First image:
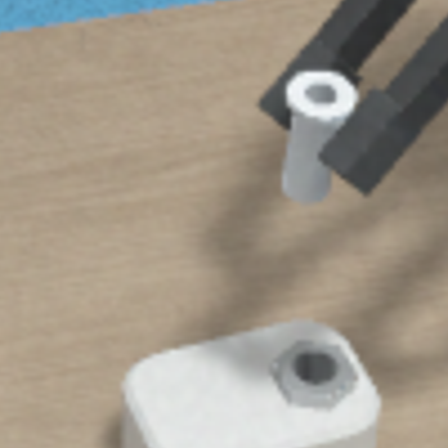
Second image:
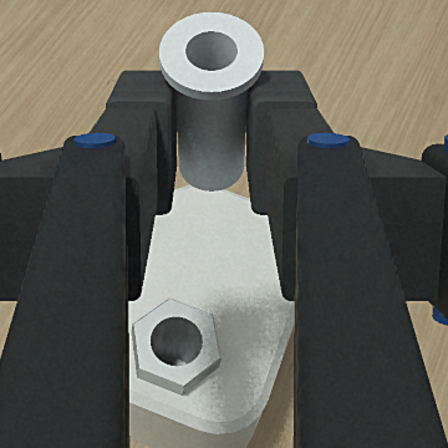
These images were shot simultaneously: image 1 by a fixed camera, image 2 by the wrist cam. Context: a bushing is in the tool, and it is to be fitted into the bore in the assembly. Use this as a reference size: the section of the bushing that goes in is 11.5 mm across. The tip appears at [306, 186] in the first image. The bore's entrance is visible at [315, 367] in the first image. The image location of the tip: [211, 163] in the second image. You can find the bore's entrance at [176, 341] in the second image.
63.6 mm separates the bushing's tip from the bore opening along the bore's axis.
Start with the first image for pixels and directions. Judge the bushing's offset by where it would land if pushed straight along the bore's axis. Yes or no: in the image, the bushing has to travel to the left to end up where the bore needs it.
No

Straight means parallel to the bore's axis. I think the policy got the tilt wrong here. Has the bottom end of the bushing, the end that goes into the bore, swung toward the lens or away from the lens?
away

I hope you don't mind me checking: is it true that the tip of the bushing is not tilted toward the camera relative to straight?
Yes

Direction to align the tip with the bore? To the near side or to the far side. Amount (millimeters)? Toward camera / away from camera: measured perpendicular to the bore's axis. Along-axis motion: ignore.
3.5 mm to the far side

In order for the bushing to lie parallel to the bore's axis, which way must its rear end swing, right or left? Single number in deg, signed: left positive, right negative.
4
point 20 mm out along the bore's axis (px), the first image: [319, 310]
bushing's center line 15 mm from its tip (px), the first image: [313, 140]
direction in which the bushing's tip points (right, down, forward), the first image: [-0.06, 0.72, 0.69]
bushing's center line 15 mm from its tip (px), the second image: [211, 111]
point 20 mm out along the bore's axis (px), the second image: [182, 303]
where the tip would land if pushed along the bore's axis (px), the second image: [184, 315]
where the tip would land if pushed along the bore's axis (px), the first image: [292, 375]

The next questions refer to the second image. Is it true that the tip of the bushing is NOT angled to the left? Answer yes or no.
yes

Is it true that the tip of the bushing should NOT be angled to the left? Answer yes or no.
no
